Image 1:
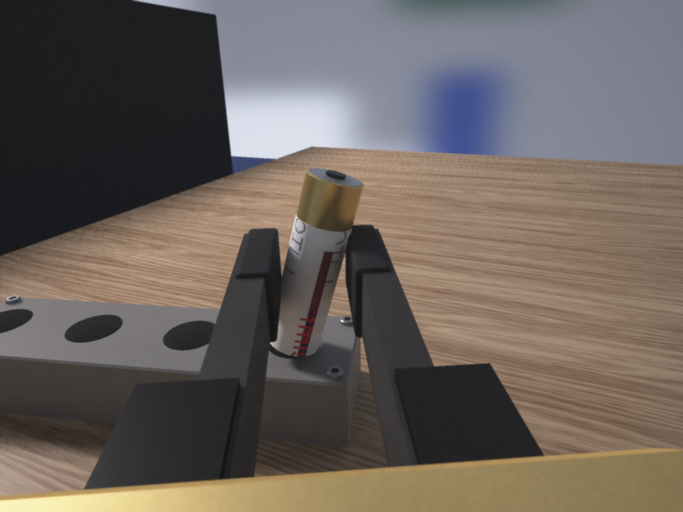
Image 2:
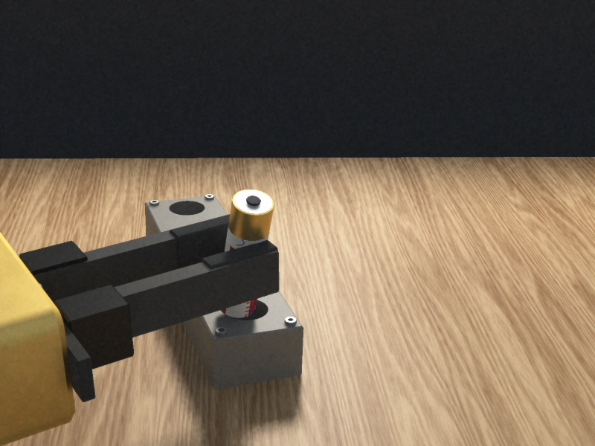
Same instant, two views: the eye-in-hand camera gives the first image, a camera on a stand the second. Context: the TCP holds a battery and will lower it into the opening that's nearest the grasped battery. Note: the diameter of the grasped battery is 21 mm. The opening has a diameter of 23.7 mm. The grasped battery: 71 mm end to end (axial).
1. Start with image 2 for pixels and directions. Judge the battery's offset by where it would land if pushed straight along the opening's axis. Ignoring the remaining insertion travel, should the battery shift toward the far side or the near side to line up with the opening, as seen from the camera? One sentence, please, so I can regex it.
It should shift toward the far side.
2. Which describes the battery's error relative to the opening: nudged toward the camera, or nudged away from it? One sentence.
It's nudged toward the camera.
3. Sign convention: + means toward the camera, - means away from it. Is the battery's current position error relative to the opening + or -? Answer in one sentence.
The error is +.
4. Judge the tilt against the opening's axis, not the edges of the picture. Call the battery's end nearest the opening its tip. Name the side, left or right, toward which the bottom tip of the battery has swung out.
left
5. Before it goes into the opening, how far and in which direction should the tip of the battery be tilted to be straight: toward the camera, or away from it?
14° toward the camera
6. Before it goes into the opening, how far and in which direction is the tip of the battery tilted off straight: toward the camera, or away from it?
14° away from the camera
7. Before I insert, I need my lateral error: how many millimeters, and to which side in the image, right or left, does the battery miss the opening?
5 mm, left
